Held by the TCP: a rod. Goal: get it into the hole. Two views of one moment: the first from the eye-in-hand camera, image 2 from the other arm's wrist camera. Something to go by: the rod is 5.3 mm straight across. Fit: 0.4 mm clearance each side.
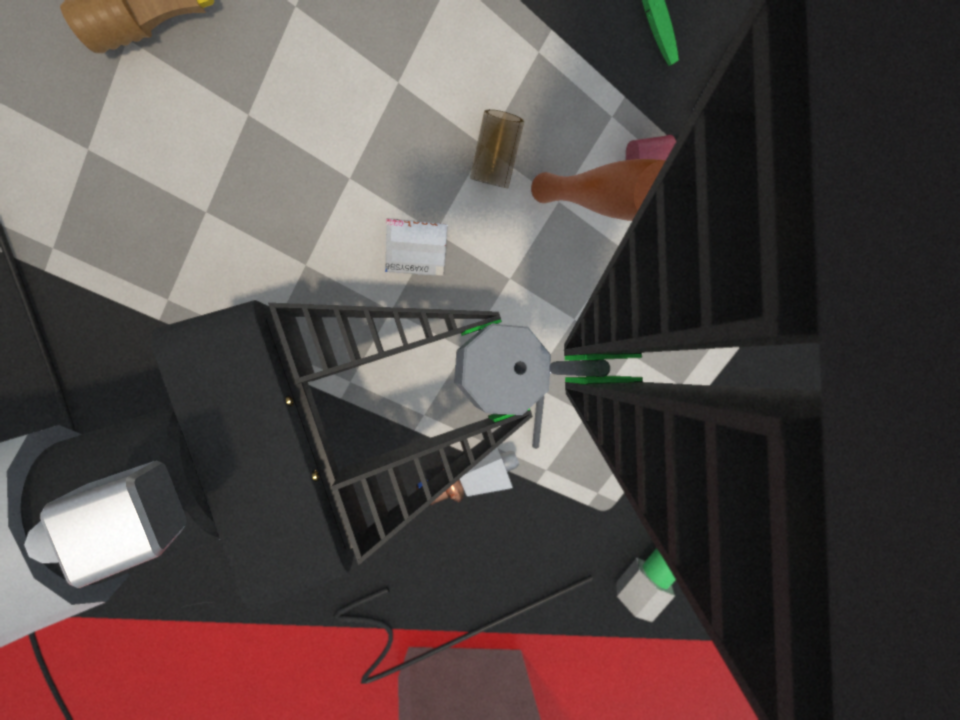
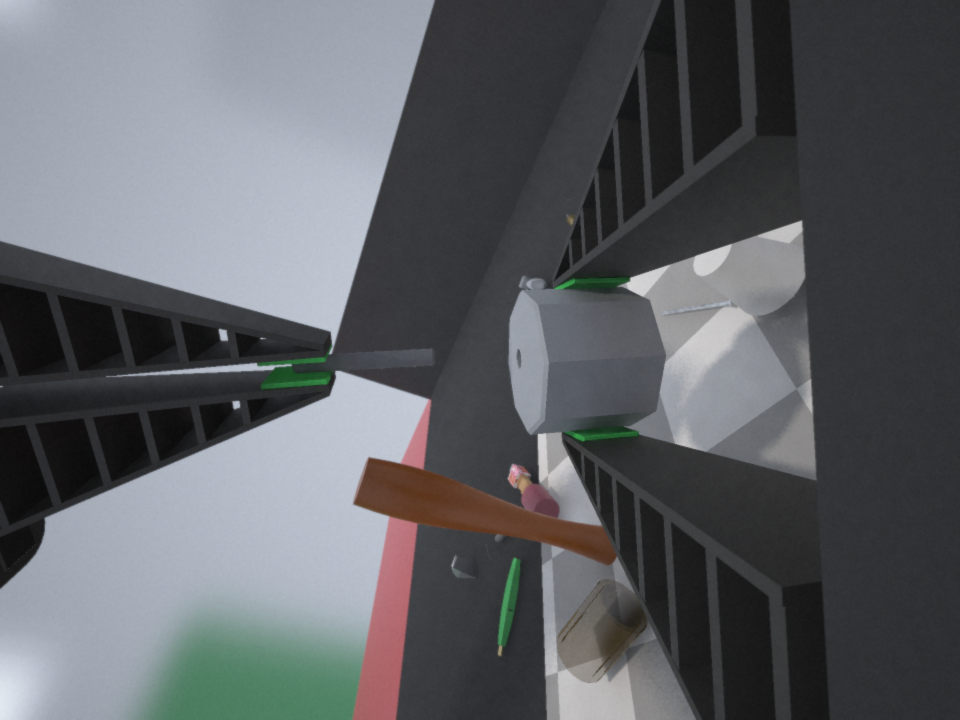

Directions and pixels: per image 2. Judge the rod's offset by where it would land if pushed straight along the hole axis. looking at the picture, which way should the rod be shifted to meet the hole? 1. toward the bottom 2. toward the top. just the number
1
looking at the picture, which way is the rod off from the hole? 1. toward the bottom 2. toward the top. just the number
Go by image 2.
2
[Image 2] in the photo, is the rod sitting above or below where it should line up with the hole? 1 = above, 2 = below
1
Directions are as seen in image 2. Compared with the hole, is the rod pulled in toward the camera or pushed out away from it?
Pushed out
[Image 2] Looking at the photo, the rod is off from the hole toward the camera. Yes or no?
No
